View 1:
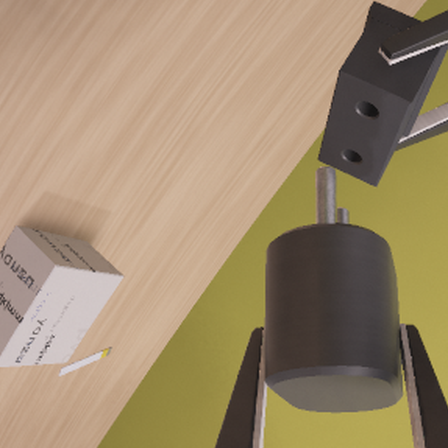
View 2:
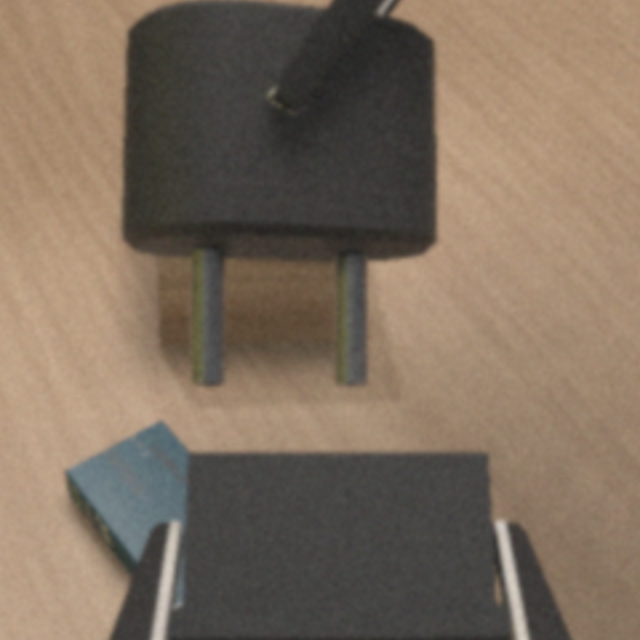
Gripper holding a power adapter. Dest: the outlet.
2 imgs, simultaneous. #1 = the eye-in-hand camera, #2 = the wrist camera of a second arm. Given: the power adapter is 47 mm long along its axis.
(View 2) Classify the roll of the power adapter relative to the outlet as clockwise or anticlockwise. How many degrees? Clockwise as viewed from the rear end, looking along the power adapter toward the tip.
18° anticlockwise

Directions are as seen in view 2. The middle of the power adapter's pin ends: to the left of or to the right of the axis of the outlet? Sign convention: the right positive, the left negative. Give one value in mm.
-7

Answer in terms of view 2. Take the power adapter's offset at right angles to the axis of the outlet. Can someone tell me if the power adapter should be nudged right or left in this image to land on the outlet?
It should be nudged right.

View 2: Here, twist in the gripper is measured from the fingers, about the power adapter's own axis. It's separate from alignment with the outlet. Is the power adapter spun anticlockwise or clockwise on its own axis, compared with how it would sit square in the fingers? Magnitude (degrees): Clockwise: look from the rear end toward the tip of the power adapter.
10° anticlockwise

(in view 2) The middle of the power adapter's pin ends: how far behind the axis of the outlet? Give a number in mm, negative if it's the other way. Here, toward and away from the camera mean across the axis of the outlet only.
0

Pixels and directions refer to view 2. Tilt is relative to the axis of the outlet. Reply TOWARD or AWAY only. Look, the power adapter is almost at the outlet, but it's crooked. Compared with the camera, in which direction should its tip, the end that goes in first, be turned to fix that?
TOWARD

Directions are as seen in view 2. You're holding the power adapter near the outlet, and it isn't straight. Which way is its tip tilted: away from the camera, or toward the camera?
away

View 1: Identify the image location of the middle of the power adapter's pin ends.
(333, 191)

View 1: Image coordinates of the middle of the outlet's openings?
(359, 135)

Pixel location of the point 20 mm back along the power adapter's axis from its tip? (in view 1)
(335, 272)

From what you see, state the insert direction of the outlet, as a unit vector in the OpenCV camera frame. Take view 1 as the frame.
[0.41, -0.85, 0.32]

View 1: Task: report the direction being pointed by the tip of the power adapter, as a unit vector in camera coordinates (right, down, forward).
[-0.02, -0.95, 0.30]

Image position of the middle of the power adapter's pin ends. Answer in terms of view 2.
(281, 386)

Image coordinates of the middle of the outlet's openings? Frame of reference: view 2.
(337, 475)

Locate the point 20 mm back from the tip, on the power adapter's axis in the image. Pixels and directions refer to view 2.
(281, 231)

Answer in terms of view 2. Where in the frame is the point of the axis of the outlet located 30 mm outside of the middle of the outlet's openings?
(336, 268)

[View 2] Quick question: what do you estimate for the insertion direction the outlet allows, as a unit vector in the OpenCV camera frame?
[0.01, 0.95, -0.32]

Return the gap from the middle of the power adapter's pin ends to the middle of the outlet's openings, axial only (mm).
12

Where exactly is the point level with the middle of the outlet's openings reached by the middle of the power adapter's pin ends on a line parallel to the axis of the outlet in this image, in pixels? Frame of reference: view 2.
(279, 475)

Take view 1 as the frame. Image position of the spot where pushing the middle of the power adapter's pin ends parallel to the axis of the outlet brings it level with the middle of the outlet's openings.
(354, 152)
